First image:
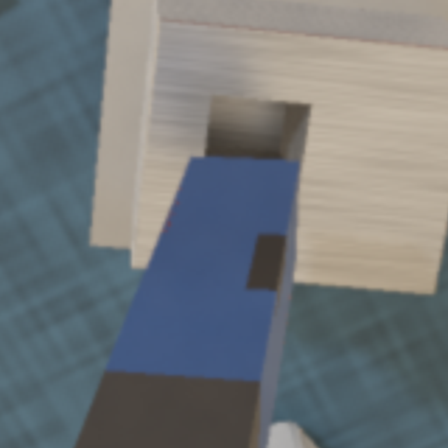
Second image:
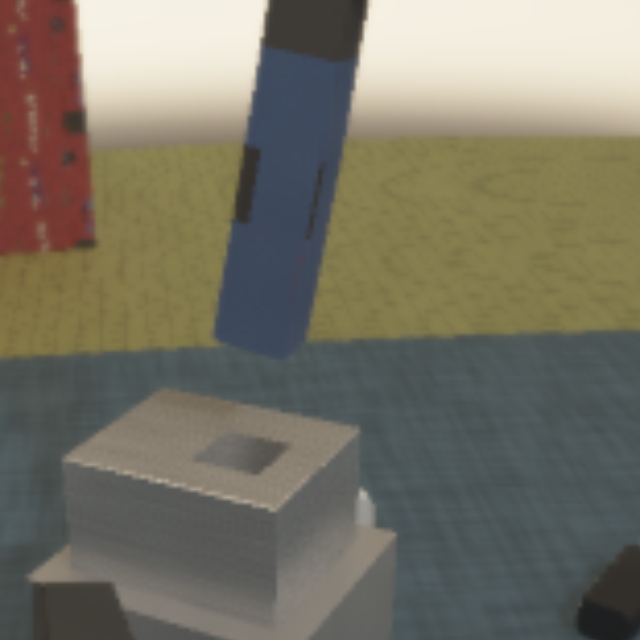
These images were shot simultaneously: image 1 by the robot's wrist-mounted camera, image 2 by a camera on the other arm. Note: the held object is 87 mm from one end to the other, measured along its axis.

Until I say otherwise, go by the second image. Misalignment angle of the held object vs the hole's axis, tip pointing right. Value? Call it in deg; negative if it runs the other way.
-11
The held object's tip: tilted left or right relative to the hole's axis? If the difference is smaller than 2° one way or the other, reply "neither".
left
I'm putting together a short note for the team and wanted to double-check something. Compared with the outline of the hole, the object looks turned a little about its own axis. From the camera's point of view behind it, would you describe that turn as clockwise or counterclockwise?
Counterclockwise
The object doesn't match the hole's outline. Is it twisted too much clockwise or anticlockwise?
anticlockwise
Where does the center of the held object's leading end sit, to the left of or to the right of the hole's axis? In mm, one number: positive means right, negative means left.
4.0
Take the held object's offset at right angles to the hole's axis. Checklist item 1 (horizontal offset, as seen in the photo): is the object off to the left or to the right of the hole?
Right
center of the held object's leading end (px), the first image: (244, 208)
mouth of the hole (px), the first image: (255, 147)
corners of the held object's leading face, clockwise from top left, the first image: (190, 156), (299, 160), (296, 260), (191, 254)
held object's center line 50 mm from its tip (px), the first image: (194, 398)
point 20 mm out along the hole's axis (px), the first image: (268, 188)
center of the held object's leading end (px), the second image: (259, 339)
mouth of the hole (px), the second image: (242, 452)
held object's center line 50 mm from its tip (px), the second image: (304, 92)
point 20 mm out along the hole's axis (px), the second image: (240, 362)
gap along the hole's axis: 24.8 mm
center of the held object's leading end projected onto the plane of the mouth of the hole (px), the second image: (261, 452)
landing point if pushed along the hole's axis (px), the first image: (231, 156)
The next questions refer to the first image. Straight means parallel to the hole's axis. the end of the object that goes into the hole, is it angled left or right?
right
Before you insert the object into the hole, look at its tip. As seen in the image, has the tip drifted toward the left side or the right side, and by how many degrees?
The right side, 11 degrees
